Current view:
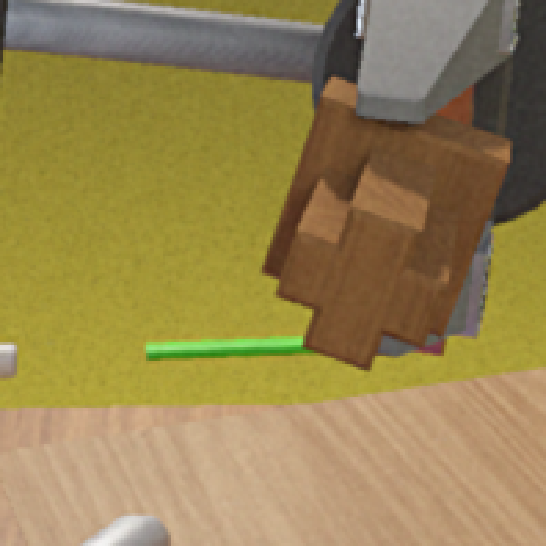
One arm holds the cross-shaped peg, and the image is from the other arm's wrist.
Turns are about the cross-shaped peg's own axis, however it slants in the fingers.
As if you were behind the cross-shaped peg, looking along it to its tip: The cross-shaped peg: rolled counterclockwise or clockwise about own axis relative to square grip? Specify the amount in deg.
counterclockwise, 13°

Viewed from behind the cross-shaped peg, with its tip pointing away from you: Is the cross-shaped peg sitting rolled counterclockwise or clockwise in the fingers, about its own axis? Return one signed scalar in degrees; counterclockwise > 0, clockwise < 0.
+13
